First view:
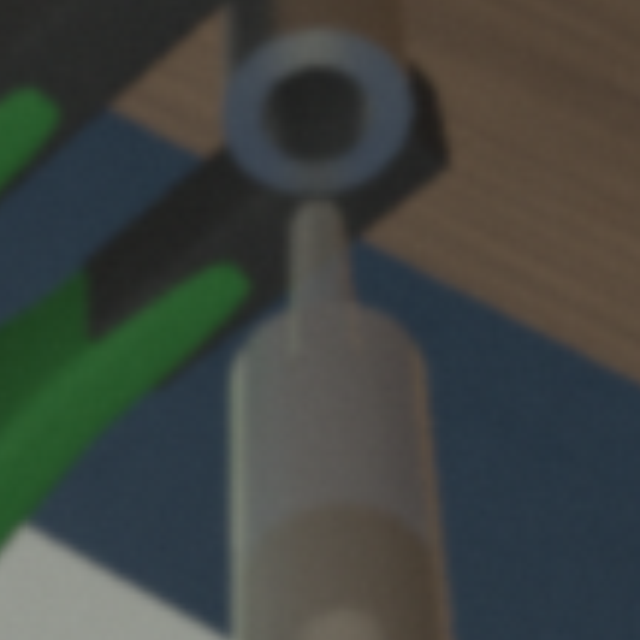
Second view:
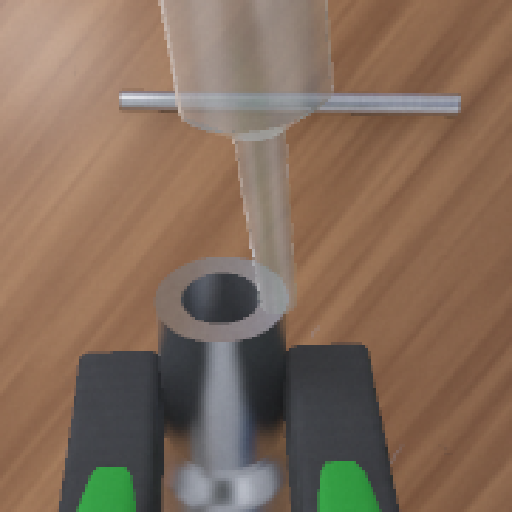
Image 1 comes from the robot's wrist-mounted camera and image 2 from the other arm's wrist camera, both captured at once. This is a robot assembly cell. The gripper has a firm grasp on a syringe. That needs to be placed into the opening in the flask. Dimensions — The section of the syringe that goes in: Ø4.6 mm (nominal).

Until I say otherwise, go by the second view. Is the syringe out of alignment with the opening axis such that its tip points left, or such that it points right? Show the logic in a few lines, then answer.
Tip at (278,302)
20 mm back along its center line: (256,113)
If it were straight, that would be at (283,121)
The difference has a component of 26.9 px left
At about 11.74 px/mm, that's 26.9 / 11.74 = 2.3 mm
Its tail end leans asin(2.3 / 20) = 7° that way, so its tip points right
Answer: Right

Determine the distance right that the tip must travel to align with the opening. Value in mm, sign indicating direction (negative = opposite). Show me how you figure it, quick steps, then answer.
Tip at (278,302), opening at (220,297)
Gap along the axis ≈ 2.9 mm
Pushed straight in, it lands at (278,325)
Its miss has a component of 57.5 px right
Scale that way ≈ 9.74 px/mm
Offset = 57.5 / 9.74 = 5.9 mm
Answer: -5.9

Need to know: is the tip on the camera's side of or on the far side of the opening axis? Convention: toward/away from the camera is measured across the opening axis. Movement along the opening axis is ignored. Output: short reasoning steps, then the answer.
The second view: tip at (278,302), opening at (220,297)
The first view: tip at (318,222), opening at (316,115)
Let g be the gap along the axis, d the offset away from the second view's camera, and s the offset to the right in the second view
s ≈ 5.9 mm
In the second view it looks -0.7 mm out along the axis: 0.77 g + 0.64 d - 0.02 s = -0.7
In the first view it looks 7.7 mm out along the axis: 0.59 g - 0.47 d + 0.66 s = 7.7
Solving: g = 2.9 mm, d = -4.4 mm
Answer: Camera's side

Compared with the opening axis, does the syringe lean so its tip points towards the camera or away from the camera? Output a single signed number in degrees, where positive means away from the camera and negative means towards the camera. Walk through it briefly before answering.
Tip at (278,302)
20 mm back along its center line: (256,113)
If it were straight, that would be at (283,121)
The difference has a component of 11.1 px away from the camera
At about 6.13 px/mm, that's 11.1 / 6.13 = 1.8 mm
Its tail end leans asin(1.8 / 20) = 5° that way, so its tip points towards the camera
Answer: -5
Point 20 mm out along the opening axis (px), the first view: (323,296)
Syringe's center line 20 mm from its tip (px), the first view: (327,373)
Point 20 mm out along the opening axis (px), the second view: (216,126)
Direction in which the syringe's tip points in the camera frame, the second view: [0.18, 0.74, 0.65]
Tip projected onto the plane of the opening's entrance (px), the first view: (317,197)

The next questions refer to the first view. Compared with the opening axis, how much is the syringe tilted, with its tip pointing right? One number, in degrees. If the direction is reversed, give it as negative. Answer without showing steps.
0
